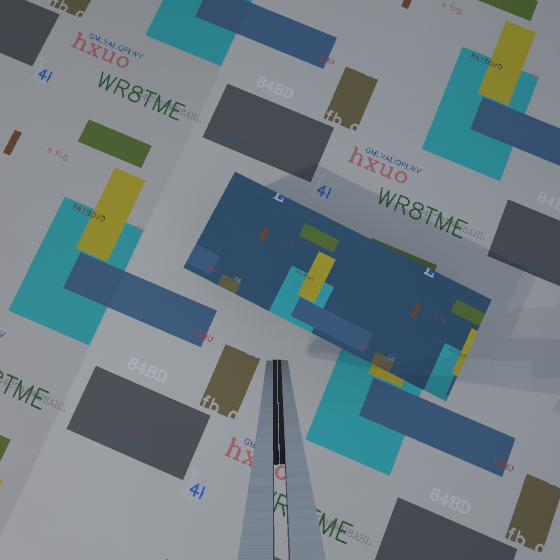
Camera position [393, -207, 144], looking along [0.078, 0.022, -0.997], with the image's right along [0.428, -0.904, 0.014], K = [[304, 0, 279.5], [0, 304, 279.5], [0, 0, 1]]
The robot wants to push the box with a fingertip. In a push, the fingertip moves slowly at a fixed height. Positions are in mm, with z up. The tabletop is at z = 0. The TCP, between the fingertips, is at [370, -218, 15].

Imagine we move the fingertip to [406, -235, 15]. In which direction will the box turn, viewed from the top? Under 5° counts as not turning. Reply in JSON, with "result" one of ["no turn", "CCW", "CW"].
{"result": "CCW"}
